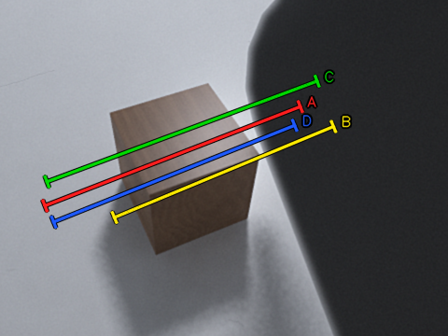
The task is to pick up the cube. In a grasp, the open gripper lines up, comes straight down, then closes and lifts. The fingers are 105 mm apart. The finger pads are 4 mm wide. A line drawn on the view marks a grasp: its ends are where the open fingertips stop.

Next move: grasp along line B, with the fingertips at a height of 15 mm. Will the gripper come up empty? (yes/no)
no
